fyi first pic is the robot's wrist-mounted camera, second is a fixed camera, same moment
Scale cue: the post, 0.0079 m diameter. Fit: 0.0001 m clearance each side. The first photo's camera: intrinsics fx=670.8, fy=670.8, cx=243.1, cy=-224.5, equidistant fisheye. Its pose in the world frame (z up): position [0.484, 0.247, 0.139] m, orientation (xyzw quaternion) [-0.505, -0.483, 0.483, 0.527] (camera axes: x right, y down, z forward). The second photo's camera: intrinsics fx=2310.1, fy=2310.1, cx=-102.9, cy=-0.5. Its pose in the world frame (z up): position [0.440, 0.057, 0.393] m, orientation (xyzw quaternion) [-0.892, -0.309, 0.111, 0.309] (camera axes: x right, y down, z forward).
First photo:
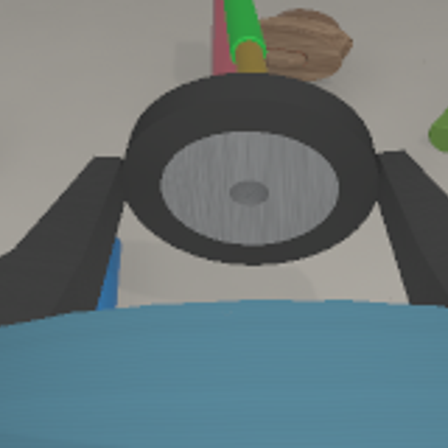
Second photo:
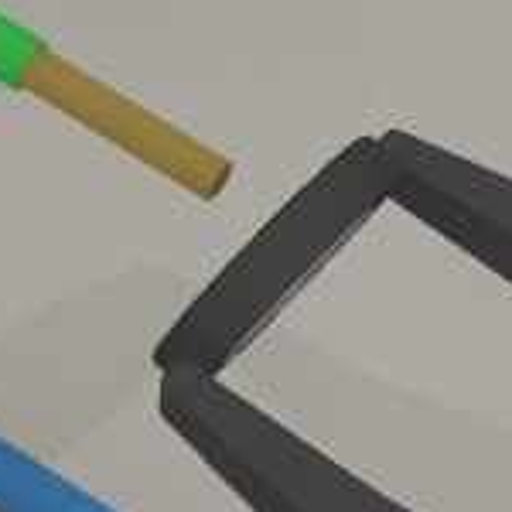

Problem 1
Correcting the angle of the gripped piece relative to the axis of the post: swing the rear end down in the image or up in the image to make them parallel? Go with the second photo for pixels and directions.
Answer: up
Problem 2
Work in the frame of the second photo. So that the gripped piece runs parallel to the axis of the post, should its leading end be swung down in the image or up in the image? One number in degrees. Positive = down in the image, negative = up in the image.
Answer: 12
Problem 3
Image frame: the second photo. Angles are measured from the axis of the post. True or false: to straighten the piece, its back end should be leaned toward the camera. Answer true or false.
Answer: true
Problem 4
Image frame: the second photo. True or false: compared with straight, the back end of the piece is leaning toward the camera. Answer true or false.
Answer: false
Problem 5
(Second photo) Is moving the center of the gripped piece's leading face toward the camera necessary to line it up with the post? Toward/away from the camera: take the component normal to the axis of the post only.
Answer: yes
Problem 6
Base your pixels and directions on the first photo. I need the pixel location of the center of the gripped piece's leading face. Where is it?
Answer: x=250, y=163
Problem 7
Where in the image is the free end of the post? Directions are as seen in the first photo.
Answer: x=261, y=117
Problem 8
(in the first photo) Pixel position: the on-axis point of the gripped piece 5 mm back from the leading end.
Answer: x=250, y=179
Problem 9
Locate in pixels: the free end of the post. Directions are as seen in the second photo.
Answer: x=219, y=181
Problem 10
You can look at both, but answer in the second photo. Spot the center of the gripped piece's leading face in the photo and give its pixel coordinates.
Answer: x=258, y=246
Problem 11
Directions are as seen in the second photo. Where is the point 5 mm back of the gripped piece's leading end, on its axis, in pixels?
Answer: x=280, y=266
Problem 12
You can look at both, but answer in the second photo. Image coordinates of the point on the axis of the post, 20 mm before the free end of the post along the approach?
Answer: x=320, y=243
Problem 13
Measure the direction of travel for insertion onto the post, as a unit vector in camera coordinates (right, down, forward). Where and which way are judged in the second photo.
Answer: [-0.78, -0.48, 0.39]
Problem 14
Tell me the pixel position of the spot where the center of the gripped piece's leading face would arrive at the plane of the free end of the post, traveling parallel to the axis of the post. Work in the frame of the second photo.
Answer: x=206, y=213
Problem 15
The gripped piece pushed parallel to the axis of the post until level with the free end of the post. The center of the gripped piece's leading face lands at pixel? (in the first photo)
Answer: x=247, y=140
